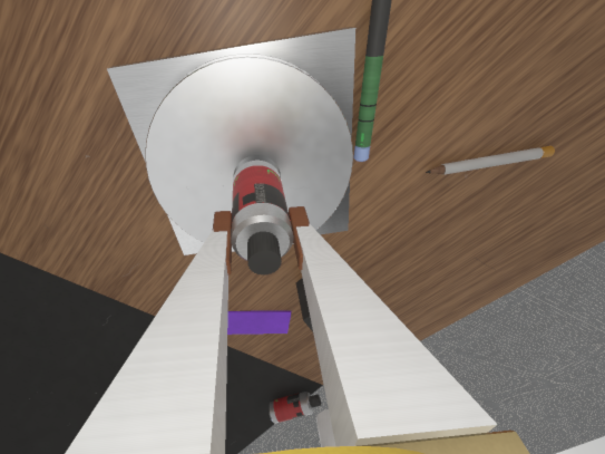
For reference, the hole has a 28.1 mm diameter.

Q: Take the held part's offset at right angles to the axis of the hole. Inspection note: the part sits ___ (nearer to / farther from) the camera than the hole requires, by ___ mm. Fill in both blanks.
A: Nearer to, 2 mm

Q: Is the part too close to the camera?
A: Yes.

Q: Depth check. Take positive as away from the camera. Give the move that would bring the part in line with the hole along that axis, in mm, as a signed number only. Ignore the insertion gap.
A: +2

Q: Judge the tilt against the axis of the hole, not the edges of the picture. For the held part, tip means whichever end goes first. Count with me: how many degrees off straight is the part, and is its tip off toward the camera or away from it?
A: 2 degrees, toward the camera.

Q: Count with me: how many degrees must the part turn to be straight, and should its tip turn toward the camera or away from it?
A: 2 degrees, away from the camera.
